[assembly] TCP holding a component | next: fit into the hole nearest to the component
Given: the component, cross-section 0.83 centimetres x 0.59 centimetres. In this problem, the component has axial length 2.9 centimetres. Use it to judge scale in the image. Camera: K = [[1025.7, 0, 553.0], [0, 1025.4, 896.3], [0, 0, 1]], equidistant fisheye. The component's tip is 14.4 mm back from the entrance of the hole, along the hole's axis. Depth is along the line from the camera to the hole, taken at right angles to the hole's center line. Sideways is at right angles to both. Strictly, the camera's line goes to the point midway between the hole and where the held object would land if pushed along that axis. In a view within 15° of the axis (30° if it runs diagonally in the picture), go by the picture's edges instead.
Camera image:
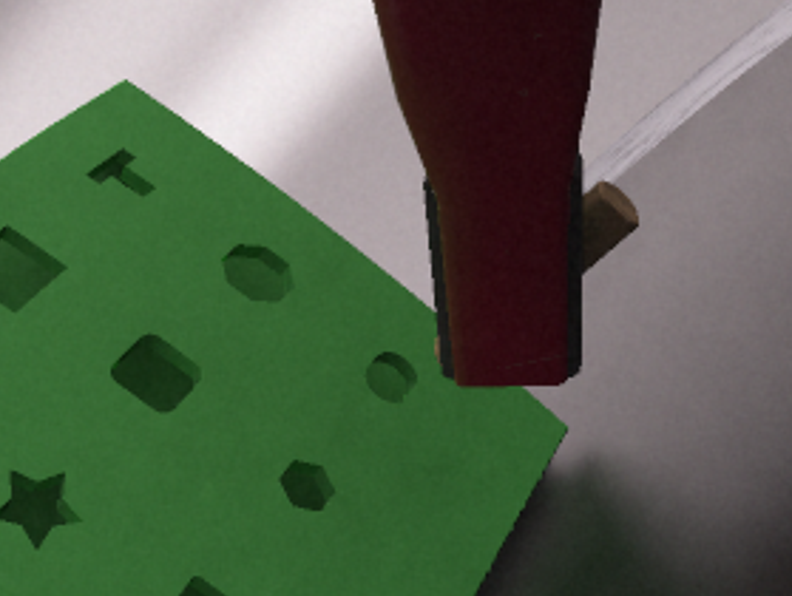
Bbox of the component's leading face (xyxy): [432, 335, 471, 380]
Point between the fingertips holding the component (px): (513, 319)
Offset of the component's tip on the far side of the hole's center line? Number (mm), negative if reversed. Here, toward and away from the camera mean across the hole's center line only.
-5
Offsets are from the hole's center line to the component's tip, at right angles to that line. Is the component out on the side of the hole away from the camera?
No
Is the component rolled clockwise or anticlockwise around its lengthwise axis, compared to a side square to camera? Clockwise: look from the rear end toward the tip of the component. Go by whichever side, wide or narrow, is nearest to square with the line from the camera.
Anticlockwise
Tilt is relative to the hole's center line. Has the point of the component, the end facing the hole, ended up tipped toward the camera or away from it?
Toward the camera
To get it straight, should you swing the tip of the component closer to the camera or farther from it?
farther
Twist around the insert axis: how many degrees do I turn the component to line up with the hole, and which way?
14.9°, clockwise
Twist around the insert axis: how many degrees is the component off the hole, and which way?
14.9°, counterclockwise
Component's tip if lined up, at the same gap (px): (449, 318)
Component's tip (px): (452, 357)
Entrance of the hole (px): (391, 376)
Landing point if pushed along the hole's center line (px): (393, 415)
